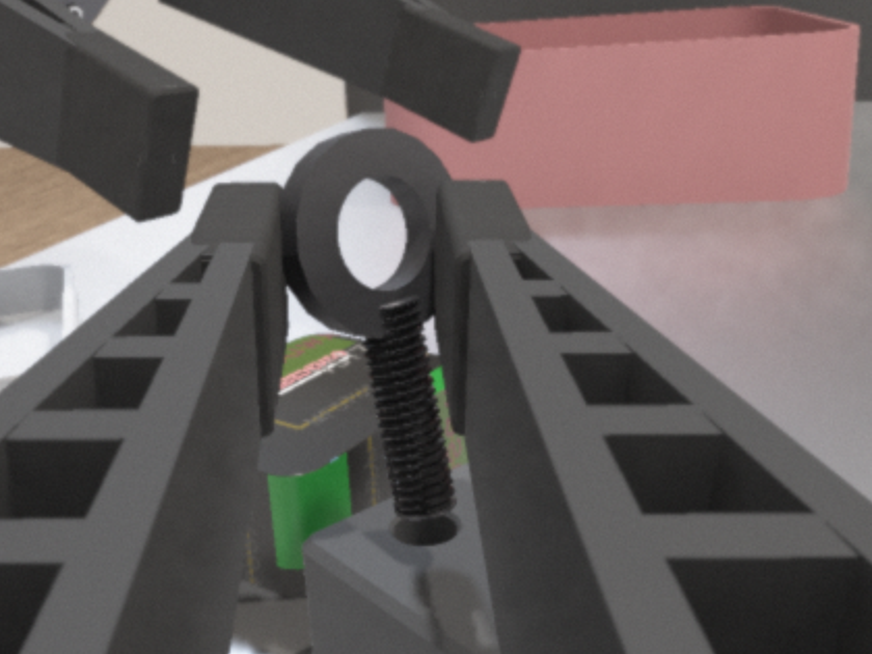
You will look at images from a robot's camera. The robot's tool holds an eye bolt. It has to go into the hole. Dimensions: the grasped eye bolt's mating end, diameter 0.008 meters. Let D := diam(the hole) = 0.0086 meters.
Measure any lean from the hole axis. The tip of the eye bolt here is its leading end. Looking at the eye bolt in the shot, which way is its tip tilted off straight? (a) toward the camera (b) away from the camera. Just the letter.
a
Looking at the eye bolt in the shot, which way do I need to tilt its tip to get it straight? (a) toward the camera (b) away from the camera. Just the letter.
b
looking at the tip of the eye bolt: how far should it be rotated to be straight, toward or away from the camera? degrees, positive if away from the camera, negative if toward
+9°
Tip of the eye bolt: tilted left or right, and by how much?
Right by 7°
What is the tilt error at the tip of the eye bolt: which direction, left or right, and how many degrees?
Right, 7°
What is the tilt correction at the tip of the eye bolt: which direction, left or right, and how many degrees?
Left, 7°
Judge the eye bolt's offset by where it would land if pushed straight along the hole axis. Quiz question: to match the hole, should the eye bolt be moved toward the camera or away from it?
Away from it
